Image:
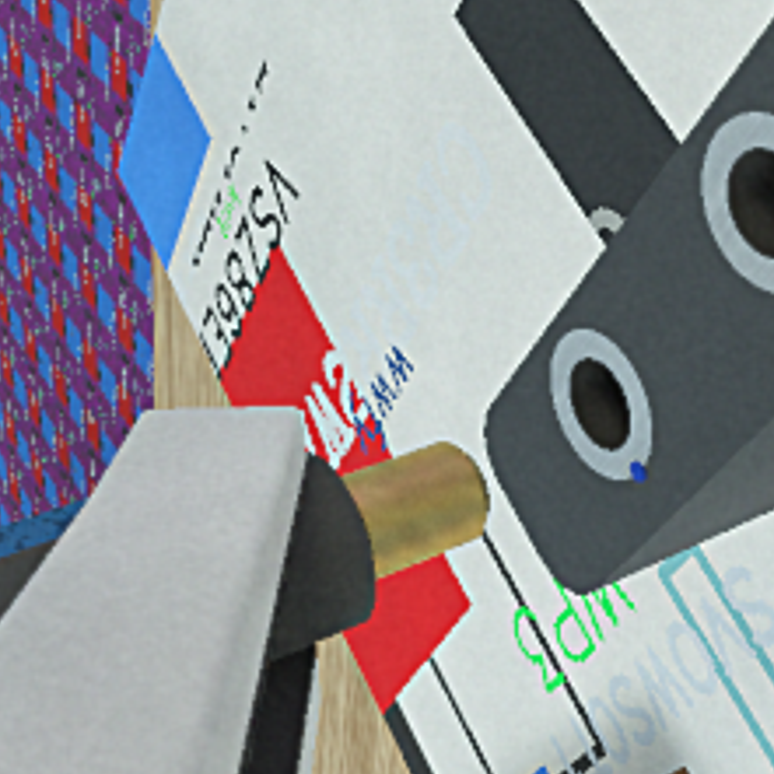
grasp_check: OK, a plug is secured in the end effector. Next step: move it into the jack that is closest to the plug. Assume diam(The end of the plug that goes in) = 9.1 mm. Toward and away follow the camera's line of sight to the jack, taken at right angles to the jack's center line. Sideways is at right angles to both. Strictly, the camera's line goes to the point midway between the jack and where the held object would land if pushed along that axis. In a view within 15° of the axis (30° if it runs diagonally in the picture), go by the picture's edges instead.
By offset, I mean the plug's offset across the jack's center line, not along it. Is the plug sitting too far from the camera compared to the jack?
No
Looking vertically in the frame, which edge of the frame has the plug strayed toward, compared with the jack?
The bottom edge
